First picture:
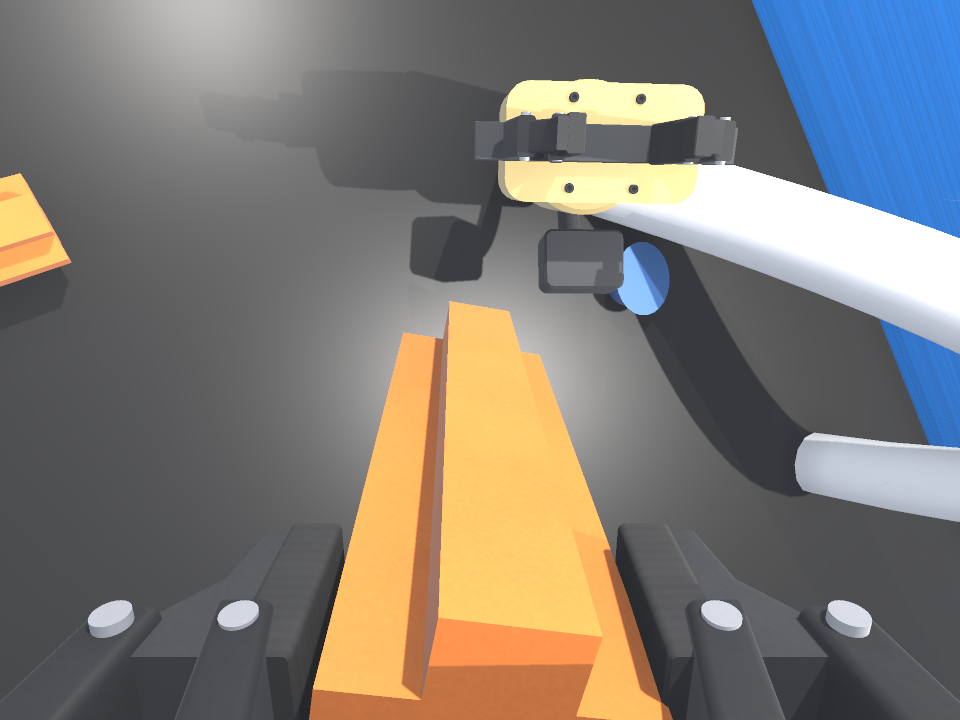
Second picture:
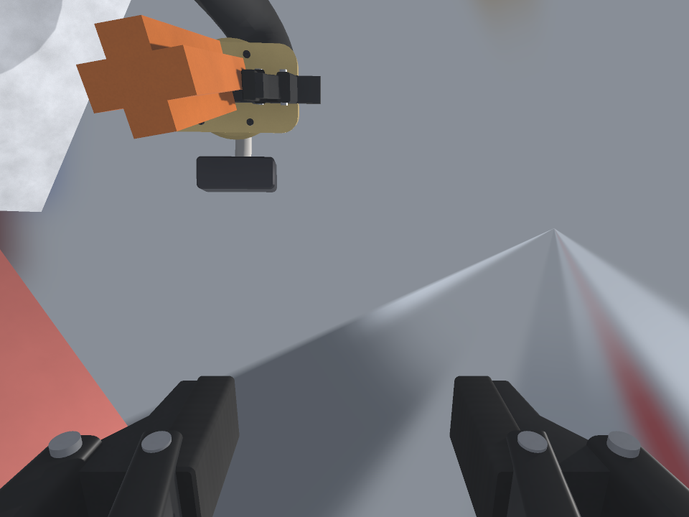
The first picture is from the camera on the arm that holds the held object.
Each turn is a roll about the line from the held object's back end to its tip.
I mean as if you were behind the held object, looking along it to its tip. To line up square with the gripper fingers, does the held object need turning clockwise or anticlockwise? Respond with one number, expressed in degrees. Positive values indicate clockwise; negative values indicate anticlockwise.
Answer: -10.7
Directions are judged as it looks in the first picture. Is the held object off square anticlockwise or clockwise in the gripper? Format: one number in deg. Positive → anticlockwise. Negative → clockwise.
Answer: -10.7
